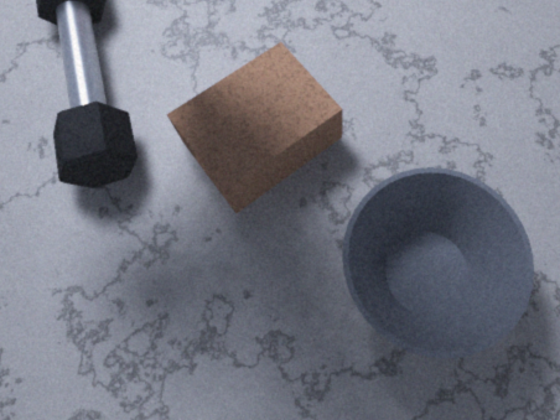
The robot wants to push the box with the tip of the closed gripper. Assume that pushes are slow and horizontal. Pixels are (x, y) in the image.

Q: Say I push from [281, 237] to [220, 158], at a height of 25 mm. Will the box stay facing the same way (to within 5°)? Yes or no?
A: No
